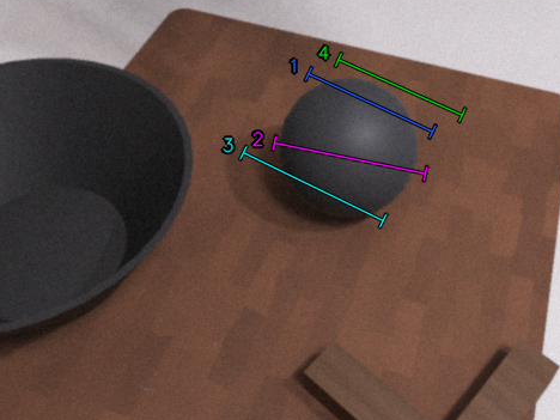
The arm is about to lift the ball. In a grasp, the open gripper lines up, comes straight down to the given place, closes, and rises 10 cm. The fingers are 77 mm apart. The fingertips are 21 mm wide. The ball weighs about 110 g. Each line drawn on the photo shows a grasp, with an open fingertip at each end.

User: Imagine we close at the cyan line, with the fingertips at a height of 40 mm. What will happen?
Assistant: It slips out as the fingers close.
